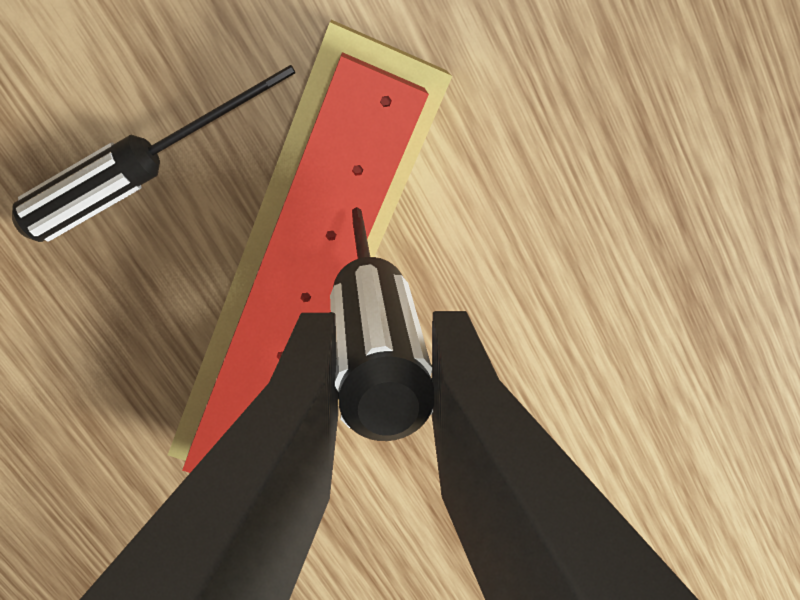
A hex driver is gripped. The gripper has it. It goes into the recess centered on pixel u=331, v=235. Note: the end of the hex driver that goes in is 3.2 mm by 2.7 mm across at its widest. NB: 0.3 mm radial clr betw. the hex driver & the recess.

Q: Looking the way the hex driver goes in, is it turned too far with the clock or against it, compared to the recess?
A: Against it

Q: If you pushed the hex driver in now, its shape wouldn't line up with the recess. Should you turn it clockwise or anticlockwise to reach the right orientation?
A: Turn it clockwise.

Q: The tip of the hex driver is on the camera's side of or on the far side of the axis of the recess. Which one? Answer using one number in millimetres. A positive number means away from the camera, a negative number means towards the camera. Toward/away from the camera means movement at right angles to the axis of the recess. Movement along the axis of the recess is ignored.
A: -16

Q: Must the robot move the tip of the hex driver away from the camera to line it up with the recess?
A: yes

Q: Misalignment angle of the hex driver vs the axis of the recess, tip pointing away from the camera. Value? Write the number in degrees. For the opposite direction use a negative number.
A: -1.5

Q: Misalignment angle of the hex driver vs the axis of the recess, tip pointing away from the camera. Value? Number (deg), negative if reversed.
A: -1.5

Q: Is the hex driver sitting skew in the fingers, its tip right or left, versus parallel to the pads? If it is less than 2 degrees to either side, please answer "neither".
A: left

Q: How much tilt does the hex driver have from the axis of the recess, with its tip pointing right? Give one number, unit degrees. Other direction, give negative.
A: -2.6

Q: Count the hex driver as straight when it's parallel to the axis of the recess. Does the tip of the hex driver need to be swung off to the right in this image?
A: Yes.
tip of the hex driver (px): [356, 212]
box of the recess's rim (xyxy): [325, 230, 336, 240]
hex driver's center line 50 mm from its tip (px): [367, 276]
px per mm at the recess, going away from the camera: 3.0
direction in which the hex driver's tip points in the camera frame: [-0.10, -0.38, 0.92]
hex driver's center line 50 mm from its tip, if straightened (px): [357, 270]
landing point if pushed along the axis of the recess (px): [356, 188]
